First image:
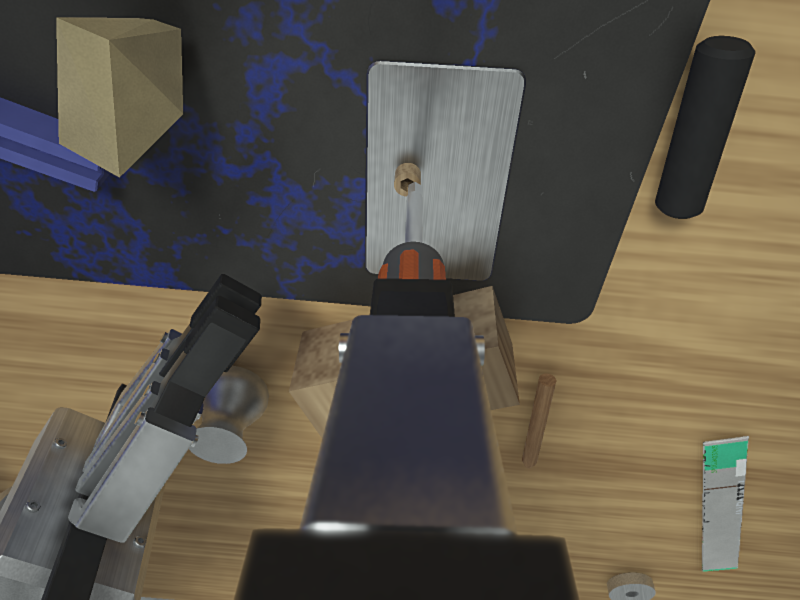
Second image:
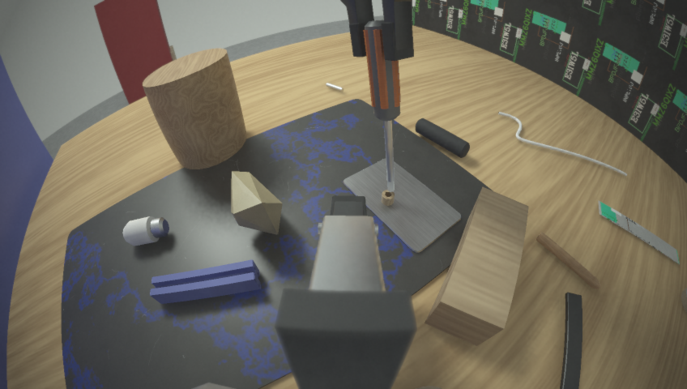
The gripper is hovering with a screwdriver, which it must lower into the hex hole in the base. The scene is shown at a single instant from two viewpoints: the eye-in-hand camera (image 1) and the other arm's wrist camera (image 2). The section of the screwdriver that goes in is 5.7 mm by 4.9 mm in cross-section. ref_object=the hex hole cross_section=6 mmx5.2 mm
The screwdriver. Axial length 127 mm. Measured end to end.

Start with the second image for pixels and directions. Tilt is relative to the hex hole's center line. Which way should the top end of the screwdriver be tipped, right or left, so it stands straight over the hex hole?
It should be tipped right.
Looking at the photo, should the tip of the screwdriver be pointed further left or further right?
It should be pointed further left.
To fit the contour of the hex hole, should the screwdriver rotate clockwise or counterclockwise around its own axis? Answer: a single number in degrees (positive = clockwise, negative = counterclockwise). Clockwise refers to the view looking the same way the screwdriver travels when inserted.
3
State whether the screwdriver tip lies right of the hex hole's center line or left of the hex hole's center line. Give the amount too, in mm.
Right, 1.8 mm
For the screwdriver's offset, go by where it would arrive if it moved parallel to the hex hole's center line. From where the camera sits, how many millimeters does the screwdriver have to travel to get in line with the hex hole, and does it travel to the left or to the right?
1.8 mm, to the left
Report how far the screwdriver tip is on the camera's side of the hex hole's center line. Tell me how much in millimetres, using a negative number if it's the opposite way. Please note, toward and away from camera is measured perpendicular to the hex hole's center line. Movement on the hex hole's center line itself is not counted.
-2.3
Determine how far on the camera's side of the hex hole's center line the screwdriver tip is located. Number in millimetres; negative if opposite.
-2.3
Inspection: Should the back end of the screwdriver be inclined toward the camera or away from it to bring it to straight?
The back end should be inclined 8° toward the camera.
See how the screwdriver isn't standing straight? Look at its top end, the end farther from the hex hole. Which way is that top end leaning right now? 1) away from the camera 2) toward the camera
1
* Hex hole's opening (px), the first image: (407, 185)
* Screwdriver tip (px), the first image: (414, 188)
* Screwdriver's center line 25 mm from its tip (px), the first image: (414, 214)
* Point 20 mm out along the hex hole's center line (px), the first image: (405, 214)
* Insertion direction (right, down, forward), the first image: [0.05, -0.66, 0.75]
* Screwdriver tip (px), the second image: (391, 190)
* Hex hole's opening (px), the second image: (388, 194)
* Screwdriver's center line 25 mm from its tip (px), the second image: (389, 163)
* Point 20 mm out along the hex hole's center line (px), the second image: (390, 175)
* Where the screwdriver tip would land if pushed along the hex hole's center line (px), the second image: (390, 192)
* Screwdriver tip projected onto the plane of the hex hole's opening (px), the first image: (415, 184)
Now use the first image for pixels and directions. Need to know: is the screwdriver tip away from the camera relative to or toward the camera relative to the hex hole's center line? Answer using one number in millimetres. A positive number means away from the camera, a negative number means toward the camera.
-0.3
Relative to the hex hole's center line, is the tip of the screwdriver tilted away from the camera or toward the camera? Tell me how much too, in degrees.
Away, 10°
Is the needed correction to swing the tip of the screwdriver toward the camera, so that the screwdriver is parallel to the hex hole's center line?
Yes
